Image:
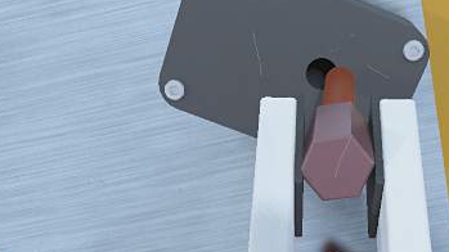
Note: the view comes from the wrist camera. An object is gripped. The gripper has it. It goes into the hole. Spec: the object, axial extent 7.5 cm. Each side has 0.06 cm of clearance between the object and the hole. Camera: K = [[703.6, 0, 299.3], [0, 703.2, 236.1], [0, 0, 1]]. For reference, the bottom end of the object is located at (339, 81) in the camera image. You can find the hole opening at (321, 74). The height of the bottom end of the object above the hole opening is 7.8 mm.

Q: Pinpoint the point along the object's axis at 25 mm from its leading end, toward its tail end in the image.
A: (338, 102)

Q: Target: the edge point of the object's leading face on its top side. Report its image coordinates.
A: (339, 66)

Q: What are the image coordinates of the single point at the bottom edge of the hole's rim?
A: (321, 89)

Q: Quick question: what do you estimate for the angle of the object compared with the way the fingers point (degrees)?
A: 29

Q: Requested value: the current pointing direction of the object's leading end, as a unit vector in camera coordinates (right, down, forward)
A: [0.06, -0.42, 0.91]

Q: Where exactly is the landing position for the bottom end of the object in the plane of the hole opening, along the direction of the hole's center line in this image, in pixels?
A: (338, 75)

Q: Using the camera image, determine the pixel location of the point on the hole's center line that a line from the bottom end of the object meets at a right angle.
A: (321, 79)

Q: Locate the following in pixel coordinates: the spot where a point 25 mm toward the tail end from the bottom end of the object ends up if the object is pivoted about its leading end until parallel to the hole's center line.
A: (342, 102)

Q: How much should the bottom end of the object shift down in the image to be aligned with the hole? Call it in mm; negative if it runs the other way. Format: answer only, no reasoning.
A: -0.3

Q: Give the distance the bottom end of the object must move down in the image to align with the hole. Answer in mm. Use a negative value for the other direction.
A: -0.3

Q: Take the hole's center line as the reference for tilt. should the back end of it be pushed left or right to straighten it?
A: right

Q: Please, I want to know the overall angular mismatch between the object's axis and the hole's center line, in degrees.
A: 2
